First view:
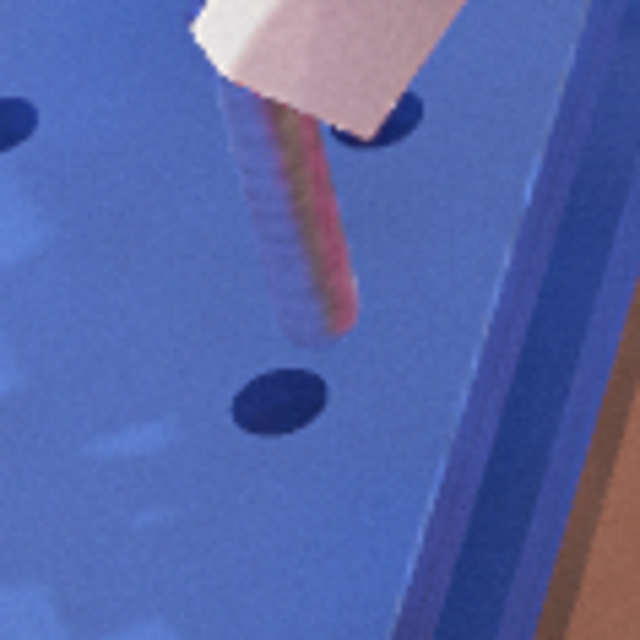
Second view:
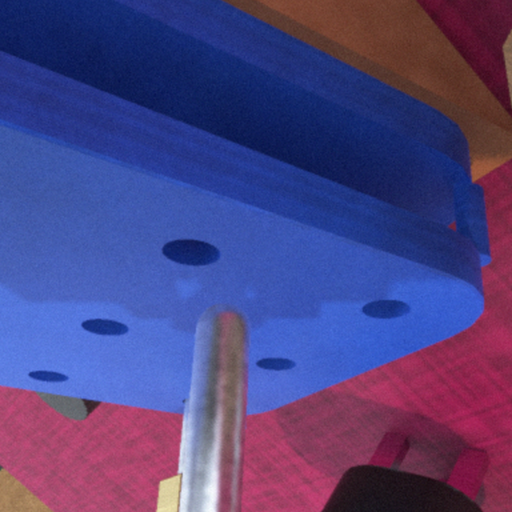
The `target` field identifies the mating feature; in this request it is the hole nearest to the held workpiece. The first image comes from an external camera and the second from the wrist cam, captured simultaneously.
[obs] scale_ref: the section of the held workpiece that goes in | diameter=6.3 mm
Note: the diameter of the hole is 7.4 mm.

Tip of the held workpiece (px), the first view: (324, 337)
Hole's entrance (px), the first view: (279, 402)
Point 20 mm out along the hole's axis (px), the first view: (226, 192)
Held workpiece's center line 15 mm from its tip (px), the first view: (285, 175)
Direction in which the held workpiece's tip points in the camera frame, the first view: [0.27, 0.60, 0.75]
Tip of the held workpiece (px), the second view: (225, 305)
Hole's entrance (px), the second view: (191, 252)
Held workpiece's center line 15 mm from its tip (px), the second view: (216, 432)
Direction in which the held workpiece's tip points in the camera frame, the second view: [0.00, -0.90, 0.44]
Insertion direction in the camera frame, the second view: [0.00, -0.90, 0.44]
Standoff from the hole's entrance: 9 mm
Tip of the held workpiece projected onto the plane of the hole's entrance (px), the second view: (230, 241)
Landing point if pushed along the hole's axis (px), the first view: (345, 426)

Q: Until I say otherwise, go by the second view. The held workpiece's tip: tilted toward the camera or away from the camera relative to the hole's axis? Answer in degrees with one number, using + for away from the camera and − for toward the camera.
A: 0

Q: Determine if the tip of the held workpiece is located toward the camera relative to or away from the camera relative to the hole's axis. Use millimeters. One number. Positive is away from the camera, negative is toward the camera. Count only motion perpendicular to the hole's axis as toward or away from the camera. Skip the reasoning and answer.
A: -4

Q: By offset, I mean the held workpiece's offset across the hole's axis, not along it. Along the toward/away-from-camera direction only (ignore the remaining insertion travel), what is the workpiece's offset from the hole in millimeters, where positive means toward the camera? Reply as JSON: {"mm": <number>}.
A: {"mm": 4}

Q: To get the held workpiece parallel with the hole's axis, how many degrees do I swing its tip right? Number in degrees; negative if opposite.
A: 0

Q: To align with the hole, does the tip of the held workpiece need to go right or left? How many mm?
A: Left, 5 mm

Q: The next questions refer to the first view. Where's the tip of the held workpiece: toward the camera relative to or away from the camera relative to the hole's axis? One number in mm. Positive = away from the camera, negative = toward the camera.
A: -5

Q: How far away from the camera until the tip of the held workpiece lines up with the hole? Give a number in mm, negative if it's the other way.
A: 5
